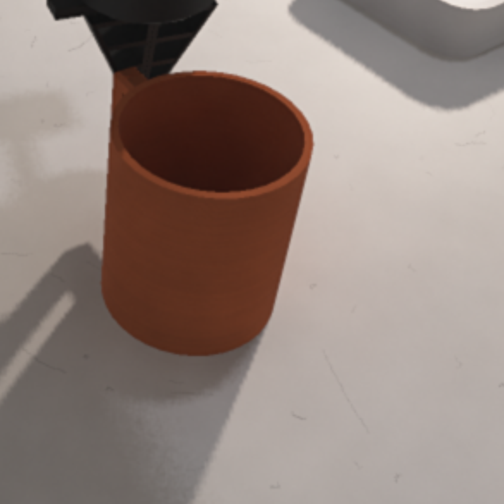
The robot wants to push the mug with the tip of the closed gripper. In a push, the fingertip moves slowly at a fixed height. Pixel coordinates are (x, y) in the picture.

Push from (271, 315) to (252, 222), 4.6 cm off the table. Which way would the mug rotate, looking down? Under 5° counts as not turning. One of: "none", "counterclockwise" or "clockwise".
counterclockwise
